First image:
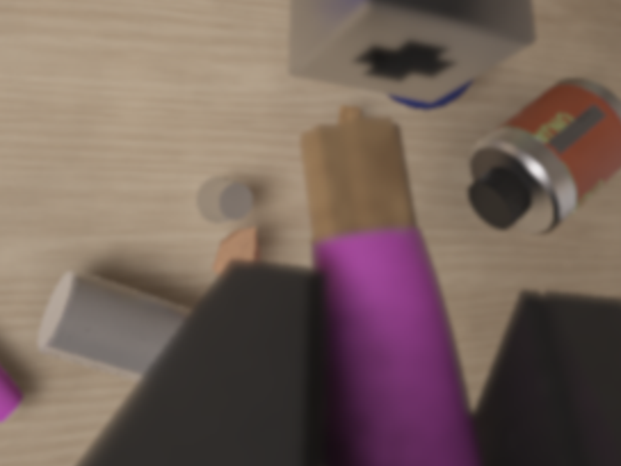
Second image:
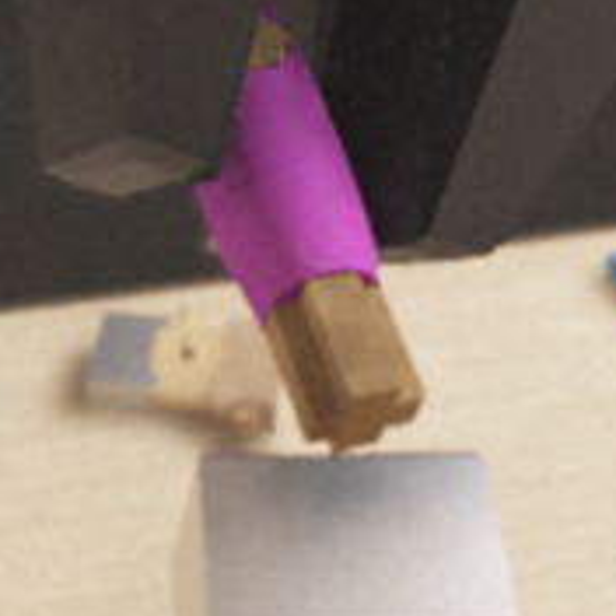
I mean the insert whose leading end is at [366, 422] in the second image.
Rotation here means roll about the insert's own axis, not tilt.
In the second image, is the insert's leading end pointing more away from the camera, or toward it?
Toward

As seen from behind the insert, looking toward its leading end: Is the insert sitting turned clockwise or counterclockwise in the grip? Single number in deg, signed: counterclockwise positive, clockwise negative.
-25
